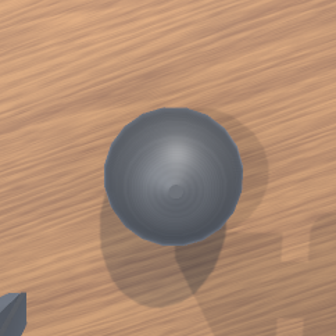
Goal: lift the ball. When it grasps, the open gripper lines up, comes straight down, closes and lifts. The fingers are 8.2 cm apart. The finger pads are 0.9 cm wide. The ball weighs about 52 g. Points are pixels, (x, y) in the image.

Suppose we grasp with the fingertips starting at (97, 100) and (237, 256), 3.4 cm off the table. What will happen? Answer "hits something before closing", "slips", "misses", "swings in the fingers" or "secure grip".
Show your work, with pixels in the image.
Way in: clear.
The fingers overlap it by 2.1 cm from their tips.
Width at the pads: 5.2 cm
Once gripped, the pads press on it about 10° from head-on.
Weight: about 52 g
Center of mass: (173, 175), 0.1 cm horizontally from the middle of where it's gripped
The pads can hold that.
Answer: secure grip
